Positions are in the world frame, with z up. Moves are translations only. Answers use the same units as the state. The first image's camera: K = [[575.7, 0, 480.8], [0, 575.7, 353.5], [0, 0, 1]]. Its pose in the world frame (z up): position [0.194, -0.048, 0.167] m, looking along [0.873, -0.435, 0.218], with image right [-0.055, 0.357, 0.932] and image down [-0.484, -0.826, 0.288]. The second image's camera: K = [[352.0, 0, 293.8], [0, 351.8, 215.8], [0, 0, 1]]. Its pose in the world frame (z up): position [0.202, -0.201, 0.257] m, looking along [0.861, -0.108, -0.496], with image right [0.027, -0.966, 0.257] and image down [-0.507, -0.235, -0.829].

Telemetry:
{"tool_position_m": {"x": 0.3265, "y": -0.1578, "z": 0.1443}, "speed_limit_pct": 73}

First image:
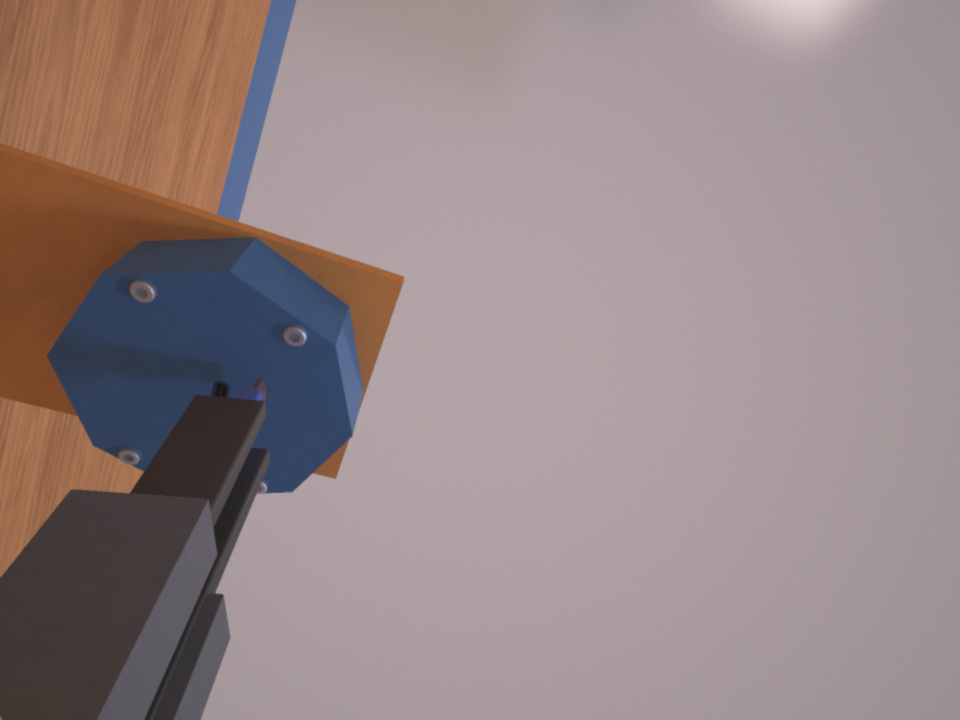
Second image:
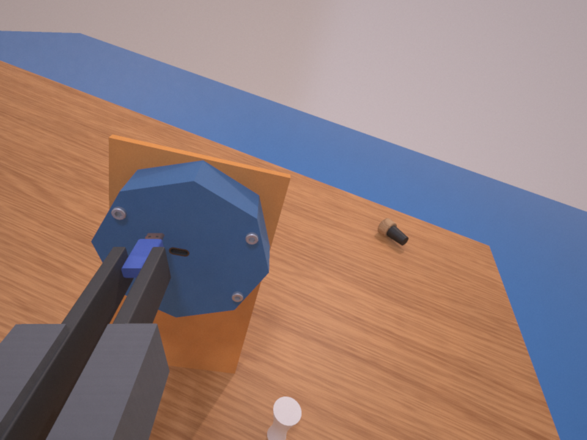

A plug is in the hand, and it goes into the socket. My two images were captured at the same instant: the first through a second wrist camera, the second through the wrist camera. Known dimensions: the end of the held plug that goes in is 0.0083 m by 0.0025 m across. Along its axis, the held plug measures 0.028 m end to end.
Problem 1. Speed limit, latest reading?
73%
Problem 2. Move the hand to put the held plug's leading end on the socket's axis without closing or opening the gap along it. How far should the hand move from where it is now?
{"x": 0.0008, "y": -0.0110, "z": -0.0126}
